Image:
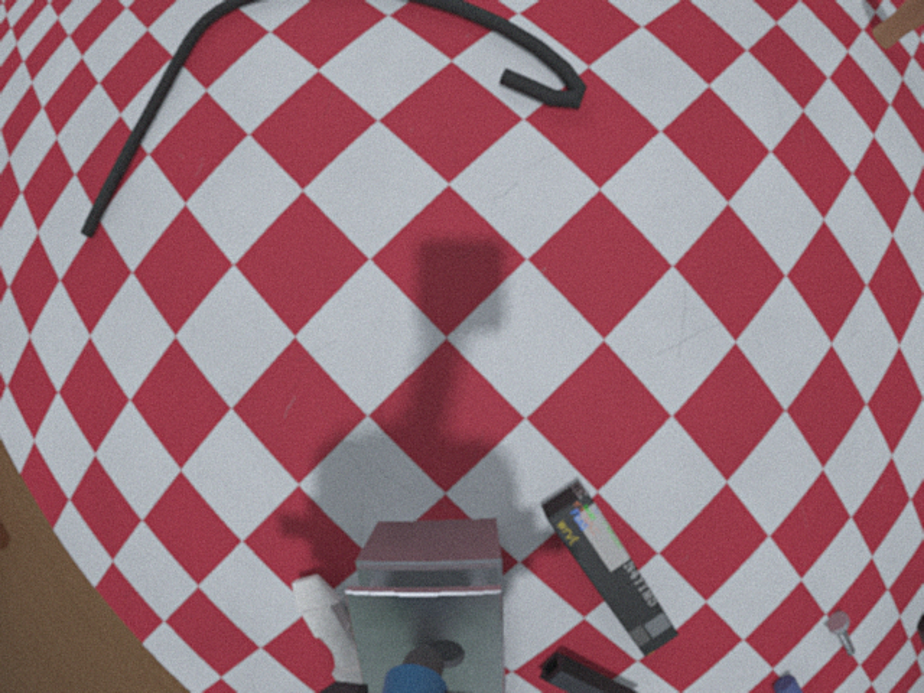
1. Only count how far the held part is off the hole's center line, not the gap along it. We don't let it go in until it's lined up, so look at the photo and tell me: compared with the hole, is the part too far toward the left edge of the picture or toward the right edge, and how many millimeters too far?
Toward the left edge, 4.6 mm
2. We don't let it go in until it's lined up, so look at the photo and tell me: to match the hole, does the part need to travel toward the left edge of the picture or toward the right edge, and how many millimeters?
Toward the right edge, 4.6 mm
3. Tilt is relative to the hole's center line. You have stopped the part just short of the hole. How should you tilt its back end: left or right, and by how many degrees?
Right, 6.2°
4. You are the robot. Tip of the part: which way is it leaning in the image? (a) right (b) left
a
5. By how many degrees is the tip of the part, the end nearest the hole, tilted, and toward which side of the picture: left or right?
6.2° to the right
